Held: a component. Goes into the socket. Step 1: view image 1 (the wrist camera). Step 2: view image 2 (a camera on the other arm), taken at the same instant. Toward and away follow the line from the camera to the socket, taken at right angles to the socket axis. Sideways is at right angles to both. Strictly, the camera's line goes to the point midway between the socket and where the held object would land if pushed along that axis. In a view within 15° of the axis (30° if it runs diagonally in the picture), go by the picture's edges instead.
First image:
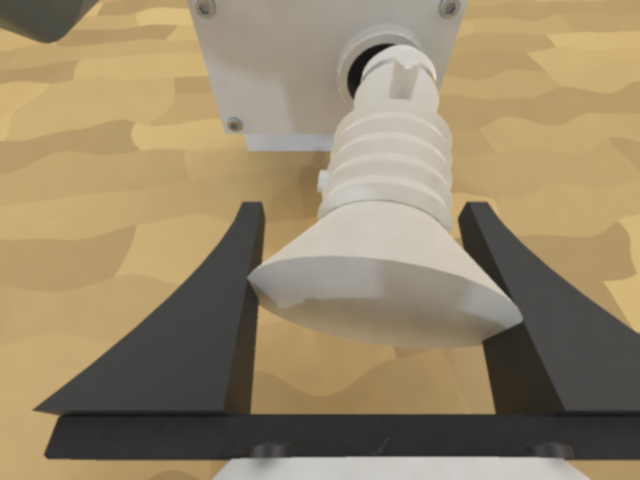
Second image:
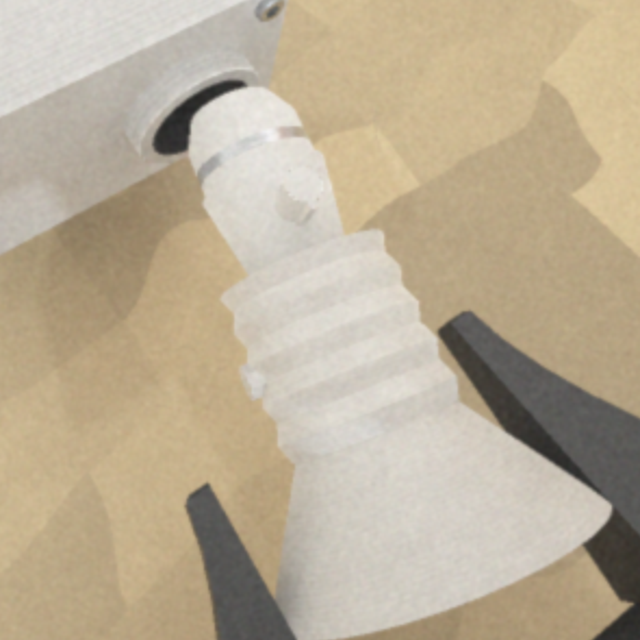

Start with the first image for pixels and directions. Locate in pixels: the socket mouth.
(381, 79)
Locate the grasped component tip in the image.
(398, 70)
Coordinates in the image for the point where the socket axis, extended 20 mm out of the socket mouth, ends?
(387, 114)
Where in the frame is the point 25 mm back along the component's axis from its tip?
(393, 123)
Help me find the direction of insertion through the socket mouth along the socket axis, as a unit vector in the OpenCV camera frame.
[0.00, -0.83, 0.56]
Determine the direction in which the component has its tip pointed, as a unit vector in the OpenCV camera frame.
[0.18, -0.87, 0.46]
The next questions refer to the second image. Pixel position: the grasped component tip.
(230, 109)
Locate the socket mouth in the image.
(201, 118)
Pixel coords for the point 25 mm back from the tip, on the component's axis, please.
(280, 219)
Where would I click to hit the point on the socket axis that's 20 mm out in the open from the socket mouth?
(253, 192)
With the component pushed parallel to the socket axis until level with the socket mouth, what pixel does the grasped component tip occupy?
(221, 96)
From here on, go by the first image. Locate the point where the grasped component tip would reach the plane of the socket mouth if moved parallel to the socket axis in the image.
(397, 65)
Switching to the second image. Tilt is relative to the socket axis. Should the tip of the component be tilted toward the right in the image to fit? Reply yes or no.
no
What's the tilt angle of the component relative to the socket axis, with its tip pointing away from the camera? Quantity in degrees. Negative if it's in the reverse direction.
-2
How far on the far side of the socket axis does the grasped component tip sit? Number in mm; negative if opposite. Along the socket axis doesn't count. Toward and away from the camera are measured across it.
-3.2
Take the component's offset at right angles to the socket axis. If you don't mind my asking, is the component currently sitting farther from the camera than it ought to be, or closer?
closer
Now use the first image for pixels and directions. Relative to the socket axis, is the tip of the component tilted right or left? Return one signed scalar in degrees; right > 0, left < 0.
+12
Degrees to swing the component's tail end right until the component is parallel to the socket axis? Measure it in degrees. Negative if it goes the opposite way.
+12
